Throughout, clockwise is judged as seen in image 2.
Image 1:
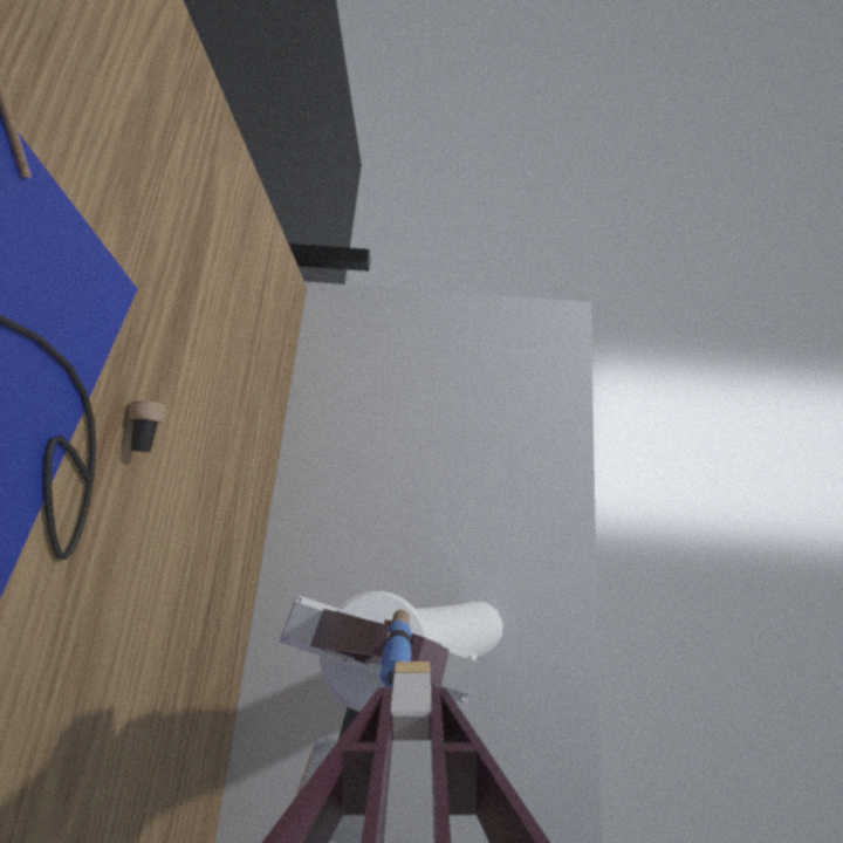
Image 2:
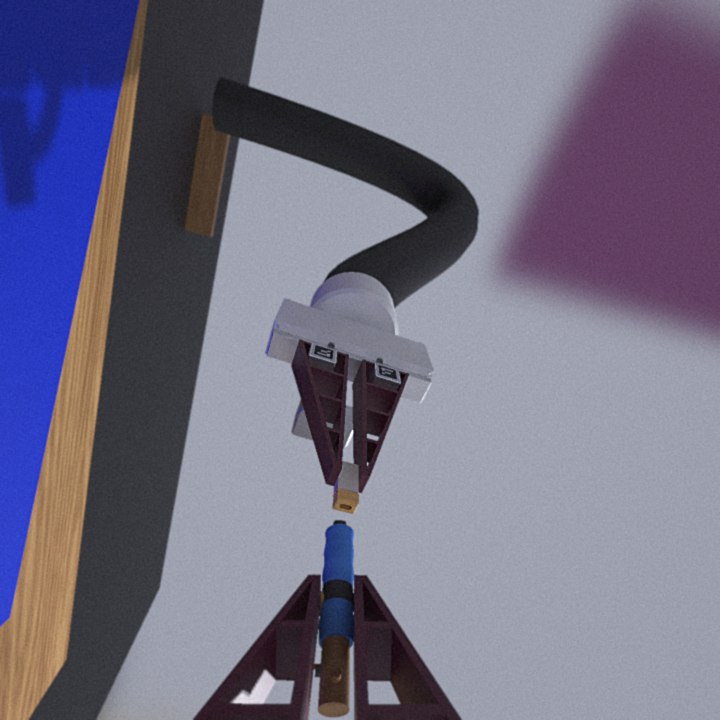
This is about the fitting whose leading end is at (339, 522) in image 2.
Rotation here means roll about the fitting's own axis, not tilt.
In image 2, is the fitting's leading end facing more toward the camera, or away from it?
away
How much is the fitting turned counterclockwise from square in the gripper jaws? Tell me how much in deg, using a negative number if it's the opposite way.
-3.7
